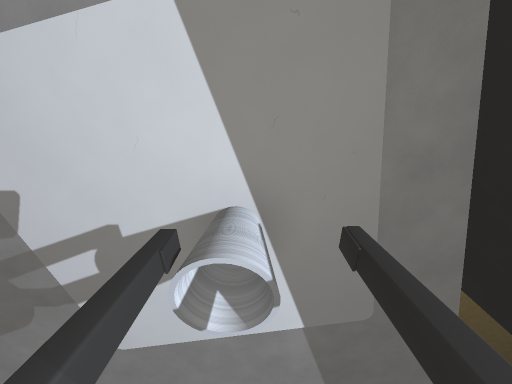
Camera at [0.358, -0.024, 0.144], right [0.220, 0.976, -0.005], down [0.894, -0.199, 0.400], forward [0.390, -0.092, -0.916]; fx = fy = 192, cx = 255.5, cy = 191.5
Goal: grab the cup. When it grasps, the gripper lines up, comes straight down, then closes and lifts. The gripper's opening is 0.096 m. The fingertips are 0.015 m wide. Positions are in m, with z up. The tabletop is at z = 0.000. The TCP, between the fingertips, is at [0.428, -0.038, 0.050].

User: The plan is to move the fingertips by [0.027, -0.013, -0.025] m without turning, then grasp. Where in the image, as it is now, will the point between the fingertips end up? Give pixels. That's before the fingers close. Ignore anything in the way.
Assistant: [249, 249]

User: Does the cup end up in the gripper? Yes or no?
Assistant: Yes
